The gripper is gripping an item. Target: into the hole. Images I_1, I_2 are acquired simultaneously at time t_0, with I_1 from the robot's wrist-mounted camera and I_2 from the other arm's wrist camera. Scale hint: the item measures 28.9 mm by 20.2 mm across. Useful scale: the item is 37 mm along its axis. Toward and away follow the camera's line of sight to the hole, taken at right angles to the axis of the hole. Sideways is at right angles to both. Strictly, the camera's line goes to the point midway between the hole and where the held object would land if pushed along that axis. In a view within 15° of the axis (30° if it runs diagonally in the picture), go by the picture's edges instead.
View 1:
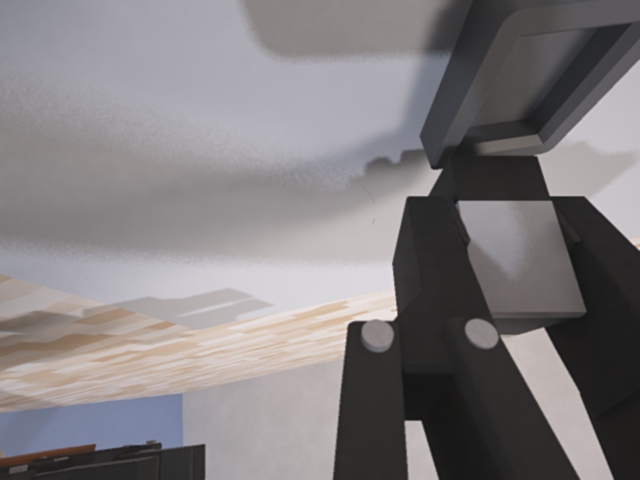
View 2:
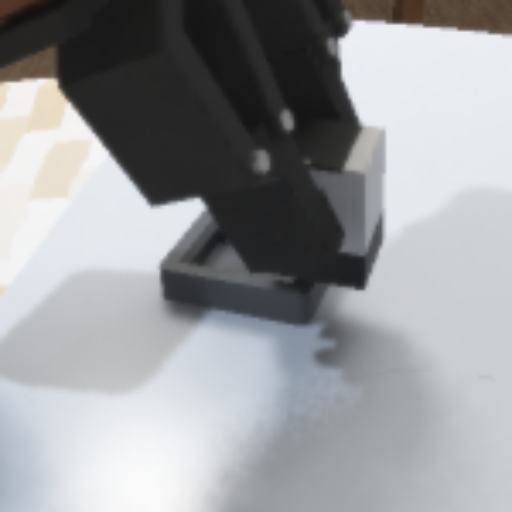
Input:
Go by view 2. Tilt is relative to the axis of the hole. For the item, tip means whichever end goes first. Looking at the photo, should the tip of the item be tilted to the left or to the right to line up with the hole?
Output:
To the left.
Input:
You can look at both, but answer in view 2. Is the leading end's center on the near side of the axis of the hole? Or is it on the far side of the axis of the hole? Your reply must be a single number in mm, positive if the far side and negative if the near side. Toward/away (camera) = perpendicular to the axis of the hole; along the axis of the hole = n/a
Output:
-14.9
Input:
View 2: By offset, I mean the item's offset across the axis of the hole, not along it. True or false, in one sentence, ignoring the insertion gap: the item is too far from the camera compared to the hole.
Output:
False, it is not too far from the camera.
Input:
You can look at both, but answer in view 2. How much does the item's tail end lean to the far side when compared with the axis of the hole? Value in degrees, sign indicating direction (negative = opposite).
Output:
-9
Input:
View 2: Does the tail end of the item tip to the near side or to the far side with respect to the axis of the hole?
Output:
near side
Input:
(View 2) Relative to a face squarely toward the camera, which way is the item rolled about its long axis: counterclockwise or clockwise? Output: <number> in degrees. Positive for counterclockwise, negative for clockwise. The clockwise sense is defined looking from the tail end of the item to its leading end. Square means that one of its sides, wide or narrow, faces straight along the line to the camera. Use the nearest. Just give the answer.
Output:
-18
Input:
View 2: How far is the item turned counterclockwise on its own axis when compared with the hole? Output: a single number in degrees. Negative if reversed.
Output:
0
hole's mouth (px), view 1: (534, 101)
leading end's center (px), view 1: (468, 187)
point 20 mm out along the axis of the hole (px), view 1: (577, 178)
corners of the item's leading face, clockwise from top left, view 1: (451, 155), (531, 155), (481, 211), (420, 211)
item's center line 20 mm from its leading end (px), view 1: (482, 256)
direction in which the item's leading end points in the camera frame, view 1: [0.00, -0.91, 0.41]
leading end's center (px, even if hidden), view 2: (321, 257)
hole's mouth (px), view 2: (252, 248)
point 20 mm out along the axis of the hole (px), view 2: (251, 185)
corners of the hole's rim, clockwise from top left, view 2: (217, 221), (315, 237), (291, 277), (187, 259)
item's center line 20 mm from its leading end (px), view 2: (318, 198)
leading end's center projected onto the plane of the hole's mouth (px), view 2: (320, 277)
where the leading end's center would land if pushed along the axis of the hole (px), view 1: (460, 167)
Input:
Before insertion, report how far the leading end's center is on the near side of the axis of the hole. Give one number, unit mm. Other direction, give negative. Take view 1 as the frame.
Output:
-13.0
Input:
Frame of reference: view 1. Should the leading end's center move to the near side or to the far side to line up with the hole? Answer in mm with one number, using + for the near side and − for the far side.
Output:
13.0
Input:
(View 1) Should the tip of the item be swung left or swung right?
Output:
It should be swung left.
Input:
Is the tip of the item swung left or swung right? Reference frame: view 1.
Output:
It's swung right.
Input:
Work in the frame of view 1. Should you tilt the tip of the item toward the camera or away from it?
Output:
toward
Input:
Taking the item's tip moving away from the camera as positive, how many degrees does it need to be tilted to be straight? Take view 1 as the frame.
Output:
-6°
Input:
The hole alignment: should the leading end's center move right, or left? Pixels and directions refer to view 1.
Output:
right
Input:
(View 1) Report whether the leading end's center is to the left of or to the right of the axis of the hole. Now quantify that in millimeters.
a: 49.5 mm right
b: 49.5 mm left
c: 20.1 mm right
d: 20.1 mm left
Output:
d
